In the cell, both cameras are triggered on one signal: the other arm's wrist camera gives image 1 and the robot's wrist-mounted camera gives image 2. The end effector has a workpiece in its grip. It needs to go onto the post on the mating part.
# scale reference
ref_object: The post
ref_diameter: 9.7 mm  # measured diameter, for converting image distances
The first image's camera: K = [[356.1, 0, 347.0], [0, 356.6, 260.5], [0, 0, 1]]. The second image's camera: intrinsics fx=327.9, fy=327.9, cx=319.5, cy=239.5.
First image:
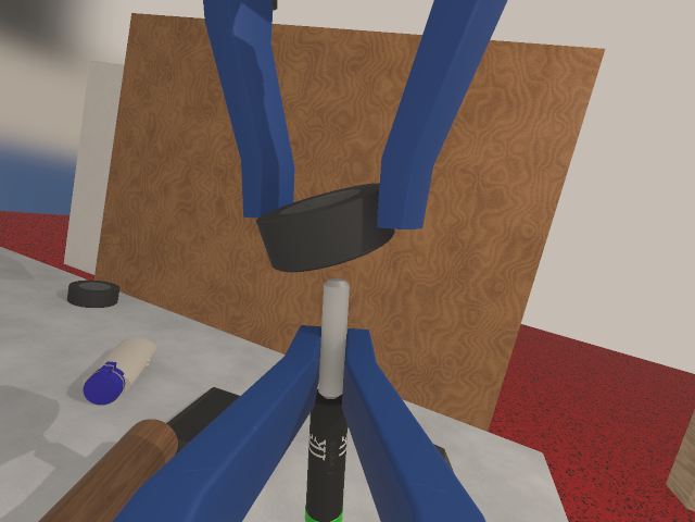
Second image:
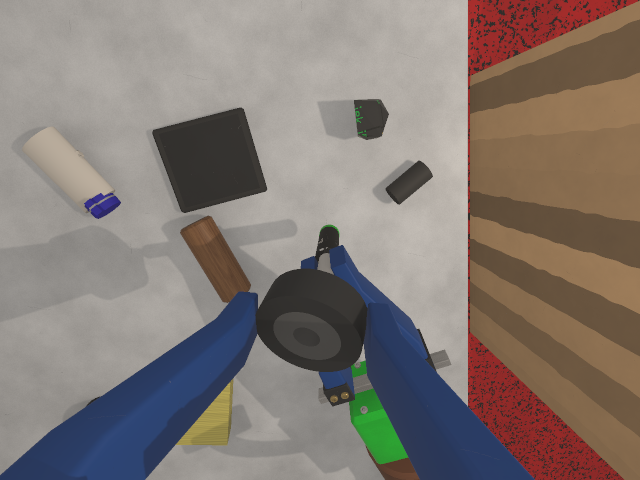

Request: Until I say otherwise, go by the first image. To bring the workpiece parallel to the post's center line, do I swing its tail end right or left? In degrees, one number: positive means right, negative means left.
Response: 18
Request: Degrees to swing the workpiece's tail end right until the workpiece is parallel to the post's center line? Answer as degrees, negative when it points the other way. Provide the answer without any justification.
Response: 18
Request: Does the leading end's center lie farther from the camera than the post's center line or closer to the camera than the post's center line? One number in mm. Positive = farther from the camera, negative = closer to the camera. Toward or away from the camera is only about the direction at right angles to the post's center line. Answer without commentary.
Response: 0
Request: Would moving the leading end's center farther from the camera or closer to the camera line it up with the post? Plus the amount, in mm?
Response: 0 mm
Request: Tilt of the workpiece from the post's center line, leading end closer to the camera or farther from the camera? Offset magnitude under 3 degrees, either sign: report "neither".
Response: farther
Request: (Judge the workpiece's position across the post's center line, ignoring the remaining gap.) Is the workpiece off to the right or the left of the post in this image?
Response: The left
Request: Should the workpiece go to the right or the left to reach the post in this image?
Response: The right
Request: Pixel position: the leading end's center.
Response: (333, 247)
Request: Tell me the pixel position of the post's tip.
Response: (337, 279)
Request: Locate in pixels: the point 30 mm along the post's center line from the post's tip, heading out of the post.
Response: (341, 198)
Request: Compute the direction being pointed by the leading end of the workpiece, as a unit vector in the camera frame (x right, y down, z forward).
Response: [0.26, 0.92, 0.30]
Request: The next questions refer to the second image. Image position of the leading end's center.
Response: (317, 307)
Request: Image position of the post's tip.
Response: (323, 293)
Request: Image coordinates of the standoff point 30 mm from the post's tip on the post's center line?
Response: (319, 328)
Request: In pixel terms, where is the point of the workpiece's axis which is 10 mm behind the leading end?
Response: (311, 323)
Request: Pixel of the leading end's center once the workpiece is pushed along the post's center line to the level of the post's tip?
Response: (319, 294)
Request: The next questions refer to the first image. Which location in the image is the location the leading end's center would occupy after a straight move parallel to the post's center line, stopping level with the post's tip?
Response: (331, 279)
